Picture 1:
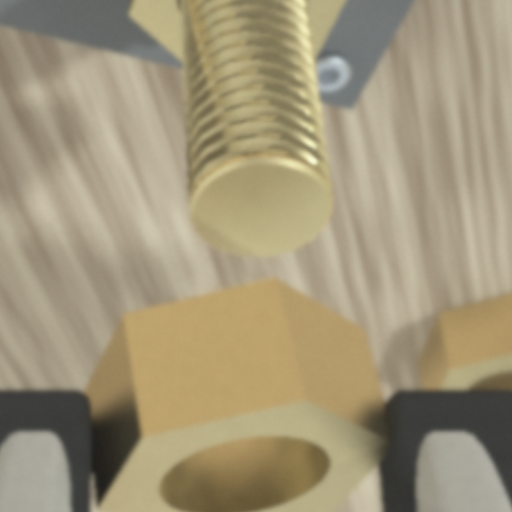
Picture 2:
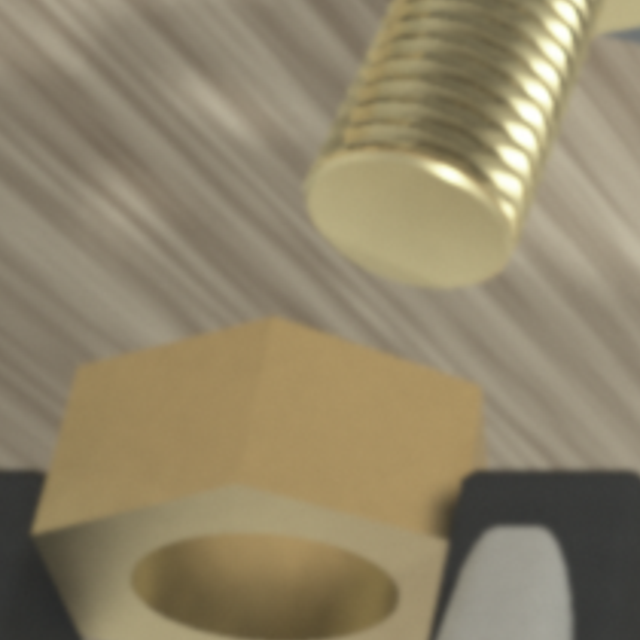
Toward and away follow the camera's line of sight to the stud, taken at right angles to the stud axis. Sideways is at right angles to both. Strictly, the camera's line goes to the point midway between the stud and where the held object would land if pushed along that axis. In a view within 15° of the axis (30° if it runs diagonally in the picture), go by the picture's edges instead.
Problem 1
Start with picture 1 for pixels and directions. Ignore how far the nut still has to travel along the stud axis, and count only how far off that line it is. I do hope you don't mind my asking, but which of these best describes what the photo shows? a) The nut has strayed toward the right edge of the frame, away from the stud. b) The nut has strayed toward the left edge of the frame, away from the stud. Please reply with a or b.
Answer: b

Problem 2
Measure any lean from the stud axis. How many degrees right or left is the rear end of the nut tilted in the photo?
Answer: 7° right.

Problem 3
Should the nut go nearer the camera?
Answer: Yes

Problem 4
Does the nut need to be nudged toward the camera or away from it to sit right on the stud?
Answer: Toward it

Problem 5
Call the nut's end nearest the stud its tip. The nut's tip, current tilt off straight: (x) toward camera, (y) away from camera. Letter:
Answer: x
